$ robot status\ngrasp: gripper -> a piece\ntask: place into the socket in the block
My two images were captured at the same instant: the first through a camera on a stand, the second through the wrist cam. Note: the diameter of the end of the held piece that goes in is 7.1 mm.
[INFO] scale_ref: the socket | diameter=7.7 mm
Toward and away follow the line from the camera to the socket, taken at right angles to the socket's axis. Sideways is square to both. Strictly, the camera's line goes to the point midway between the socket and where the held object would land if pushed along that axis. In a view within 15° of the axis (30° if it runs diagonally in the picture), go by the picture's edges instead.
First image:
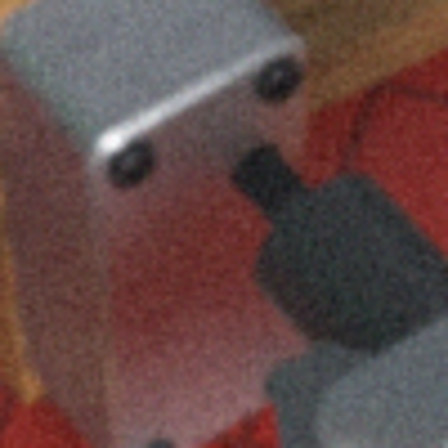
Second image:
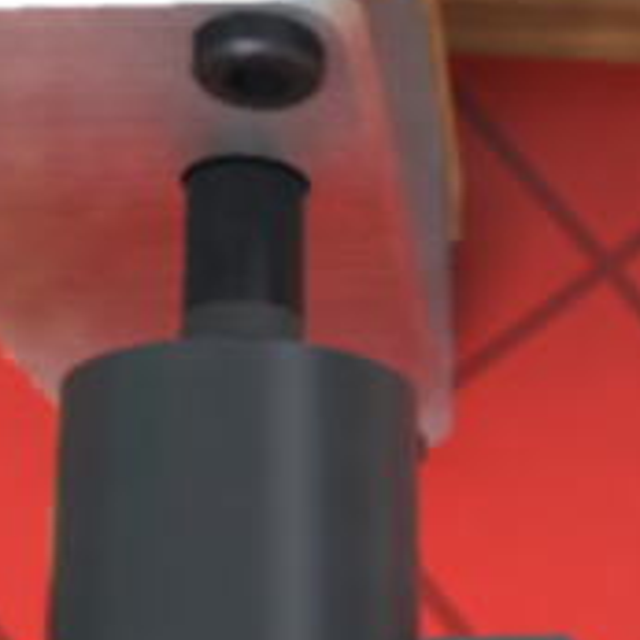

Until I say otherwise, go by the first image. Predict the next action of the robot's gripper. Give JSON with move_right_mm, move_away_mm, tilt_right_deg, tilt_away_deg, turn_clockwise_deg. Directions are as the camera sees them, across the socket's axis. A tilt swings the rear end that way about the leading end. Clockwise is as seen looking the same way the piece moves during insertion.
{"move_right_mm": 0.1, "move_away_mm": -0.1, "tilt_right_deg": 0, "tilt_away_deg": 0, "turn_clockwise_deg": 0}
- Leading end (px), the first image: (255, 167)
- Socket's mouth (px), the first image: (255, 165)
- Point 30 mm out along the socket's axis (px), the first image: (395, 321)
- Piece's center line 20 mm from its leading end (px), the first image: (349, 269)
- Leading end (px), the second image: (245, 187)
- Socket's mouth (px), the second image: (245, 184)
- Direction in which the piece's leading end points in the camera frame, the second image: [-0.04, -0.96, 0.28]
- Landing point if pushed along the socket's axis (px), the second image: (245, 184)
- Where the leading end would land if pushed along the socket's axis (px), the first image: (254, 166)
